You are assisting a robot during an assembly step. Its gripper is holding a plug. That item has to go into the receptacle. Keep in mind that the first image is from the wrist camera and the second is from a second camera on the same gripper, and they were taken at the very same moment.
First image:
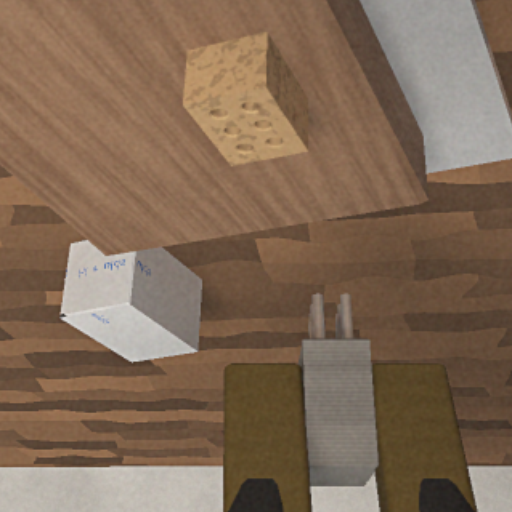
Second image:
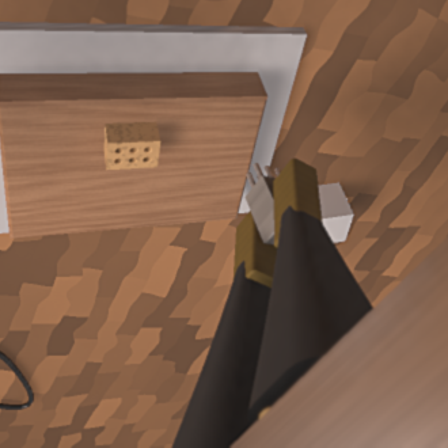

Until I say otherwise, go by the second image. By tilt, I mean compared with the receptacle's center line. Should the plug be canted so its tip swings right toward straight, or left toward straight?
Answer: Right
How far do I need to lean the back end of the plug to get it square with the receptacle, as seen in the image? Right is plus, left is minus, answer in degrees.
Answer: -4°
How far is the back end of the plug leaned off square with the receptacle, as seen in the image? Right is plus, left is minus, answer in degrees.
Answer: 4°
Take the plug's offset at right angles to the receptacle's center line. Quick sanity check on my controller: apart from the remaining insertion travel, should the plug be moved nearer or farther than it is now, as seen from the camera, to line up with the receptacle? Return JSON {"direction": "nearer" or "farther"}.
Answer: {"direction": "nearer"}
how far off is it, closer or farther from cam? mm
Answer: farther, 11.4 mm
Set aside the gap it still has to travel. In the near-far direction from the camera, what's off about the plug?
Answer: It's too far from the camera.
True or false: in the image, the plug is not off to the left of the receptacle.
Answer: True
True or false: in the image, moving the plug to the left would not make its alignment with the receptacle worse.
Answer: True
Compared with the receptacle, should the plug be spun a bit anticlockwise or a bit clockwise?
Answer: anticlockwise
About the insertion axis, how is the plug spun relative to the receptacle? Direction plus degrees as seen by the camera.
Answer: CW 23°
